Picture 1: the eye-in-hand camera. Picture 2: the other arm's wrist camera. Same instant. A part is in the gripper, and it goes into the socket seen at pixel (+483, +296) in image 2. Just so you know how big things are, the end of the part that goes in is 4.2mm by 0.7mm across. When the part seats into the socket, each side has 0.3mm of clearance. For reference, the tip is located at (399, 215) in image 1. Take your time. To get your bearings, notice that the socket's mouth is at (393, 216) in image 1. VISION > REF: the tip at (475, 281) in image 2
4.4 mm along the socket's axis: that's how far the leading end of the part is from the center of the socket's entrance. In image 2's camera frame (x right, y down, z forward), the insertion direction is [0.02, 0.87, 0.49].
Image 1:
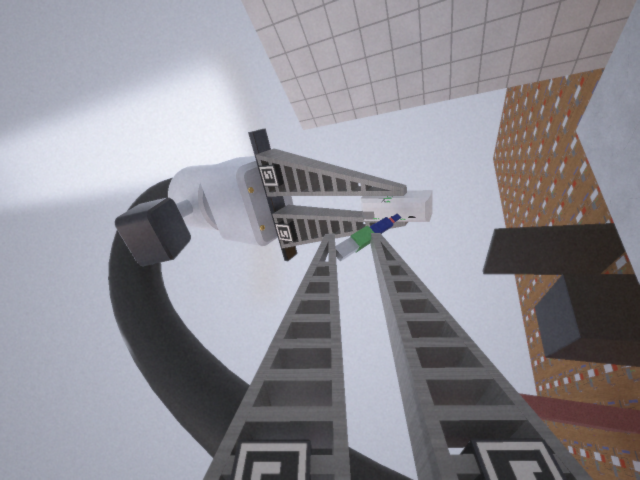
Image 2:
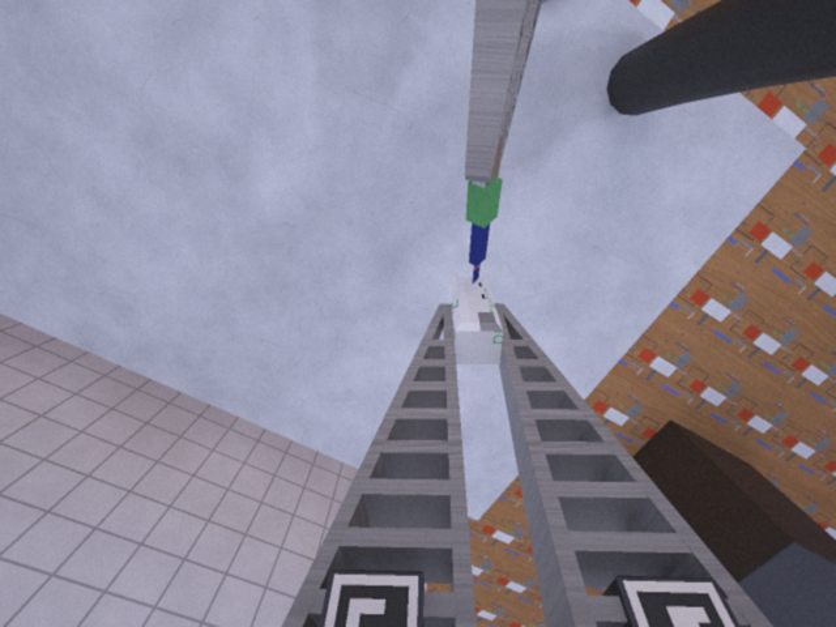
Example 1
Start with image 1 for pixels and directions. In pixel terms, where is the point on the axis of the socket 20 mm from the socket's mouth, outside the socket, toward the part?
(385, 230)
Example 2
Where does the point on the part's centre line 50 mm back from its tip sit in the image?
(344, 249)
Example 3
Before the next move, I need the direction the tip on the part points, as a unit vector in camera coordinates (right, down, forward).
[0.73, -0.41, 0.55]
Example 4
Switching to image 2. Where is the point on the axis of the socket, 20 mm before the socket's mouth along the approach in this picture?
(486, 246)
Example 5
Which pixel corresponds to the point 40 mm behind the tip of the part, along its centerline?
(484, 188)
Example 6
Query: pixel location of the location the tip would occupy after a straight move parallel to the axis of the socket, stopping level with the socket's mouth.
(474, 291)
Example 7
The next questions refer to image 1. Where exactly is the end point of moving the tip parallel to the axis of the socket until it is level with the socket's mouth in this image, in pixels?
(400, 212)
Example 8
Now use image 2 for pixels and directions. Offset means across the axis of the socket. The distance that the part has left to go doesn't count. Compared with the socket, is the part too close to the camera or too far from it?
Too far
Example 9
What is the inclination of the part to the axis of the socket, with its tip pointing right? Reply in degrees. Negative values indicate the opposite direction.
-2
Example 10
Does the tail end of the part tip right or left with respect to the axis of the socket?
right
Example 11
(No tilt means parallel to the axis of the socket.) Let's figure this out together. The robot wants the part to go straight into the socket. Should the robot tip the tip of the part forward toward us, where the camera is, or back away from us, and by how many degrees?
Forward toward us, 21 degrees.
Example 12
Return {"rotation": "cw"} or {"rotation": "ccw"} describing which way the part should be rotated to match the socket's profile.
{"rotation": "ccw"}
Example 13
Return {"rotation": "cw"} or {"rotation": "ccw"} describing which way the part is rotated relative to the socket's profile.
{"rotation": "cw"}
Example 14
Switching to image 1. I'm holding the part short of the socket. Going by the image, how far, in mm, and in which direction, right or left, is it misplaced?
2.5 mm, right
